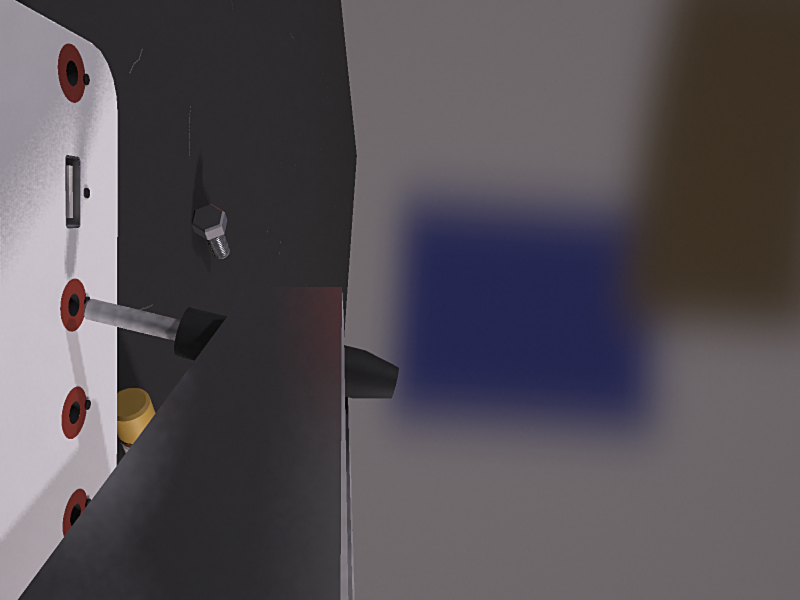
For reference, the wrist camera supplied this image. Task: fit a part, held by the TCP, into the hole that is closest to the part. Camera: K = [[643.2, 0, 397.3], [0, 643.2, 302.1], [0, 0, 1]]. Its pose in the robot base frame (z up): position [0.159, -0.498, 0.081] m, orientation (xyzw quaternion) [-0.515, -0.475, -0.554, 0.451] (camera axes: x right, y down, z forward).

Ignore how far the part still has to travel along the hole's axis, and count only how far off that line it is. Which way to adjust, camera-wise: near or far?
Far.
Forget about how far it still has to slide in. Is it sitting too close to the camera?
Yes
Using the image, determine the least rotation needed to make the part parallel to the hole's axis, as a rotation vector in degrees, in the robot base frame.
[2, -11, 0]
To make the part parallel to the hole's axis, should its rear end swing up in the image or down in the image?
up
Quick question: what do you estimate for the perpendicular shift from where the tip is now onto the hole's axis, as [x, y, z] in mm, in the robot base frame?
[0.0, 2.7, 0.0]
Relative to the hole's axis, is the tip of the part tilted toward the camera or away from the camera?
toward
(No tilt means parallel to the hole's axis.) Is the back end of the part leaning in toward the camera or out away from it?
away
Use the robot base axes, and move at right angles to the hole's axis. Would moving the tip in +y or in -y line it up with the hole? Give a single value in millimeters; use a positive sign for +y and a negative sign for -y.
2.7
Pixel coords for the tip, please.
[86, 308]
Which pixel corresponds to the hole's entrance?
[73, 305]
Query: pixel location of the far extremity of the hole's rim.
[79, 305]
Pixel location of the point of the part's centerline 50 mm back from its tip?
[349, 371]
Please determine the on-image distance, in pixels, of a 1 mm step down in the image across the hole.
5.3
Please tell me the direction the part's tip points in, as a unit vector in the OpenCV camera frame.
[-0.97, -0.24, -0.08]
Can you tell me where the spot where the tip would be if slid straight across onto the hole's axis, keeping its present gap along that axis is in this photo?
[93, 306]
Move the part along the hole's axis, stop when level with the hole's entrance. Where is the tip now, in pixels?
[66, 307]
